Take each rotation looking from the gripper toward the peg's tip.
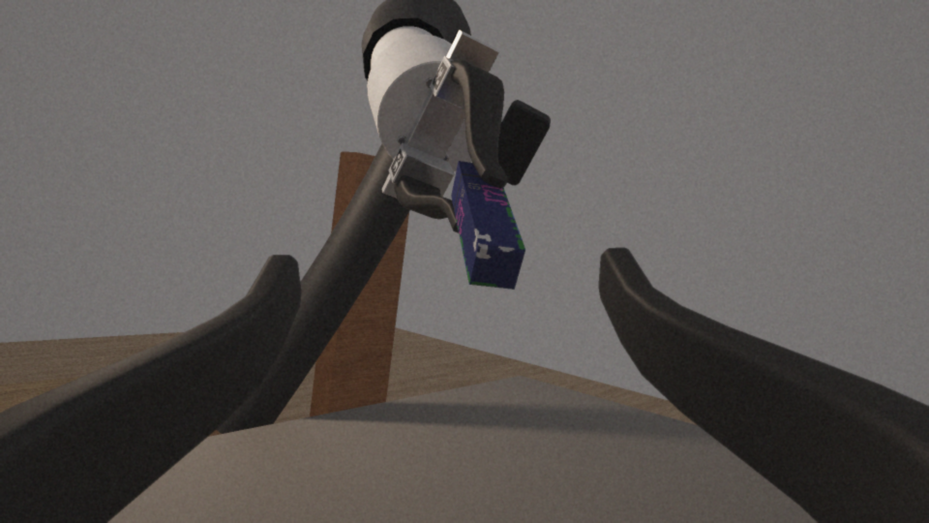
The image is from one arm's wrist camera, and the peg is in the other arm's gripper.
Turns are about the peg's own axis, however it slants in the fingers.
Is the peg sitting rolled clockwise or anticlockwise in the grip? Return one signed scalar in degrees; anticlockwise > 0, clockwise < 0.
-16.4
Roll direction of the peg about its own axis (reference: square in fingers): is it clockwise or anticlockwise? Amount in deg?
clockwise, 16.4°
